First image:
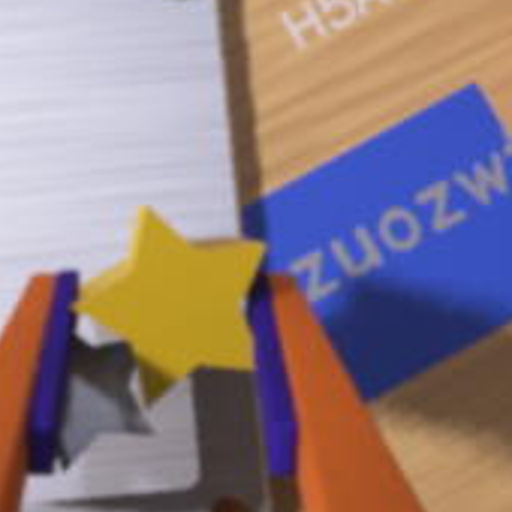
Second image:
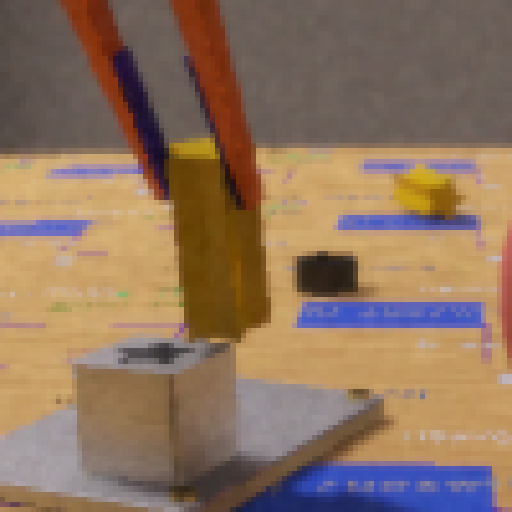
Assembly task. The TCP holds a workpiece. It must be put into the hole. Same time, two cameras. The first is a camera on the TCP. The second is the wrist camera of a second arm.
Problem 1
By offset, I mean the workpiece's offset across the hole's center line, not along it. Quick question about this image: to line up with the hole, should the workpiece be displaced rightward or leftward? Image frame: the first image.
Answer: It should be displaced leftward.
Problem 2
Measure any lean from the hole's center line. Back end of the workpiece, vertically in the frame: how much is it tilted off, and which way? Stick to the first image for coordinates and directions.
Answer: 10°, down
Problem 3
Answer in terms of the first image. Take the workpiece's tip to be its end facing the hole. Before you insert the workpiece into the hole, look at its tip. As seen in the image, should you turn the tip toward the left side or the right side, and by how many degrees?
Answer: The right side, 2 degrees
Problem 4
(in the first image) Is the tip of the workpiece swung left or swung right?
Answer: It's swung left.
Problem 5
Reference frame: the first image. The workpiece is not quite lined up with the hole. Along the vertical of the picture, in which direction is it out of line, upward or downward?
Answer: Upward
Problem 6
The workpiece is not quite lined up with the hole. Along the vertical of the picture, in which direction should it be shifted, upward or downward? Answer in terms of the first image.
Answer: Downward
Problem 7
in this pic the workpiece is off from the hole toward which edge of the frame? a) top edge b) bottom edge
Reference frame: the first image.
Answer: a
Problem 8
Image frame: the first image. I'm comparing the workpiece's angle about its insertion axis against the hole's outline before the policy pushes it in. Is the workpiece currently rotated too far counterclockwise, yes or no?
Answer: No.
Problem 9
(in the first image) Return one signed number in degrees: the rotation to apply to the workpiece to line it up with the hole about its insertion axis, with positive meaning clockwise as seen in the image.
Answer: -5
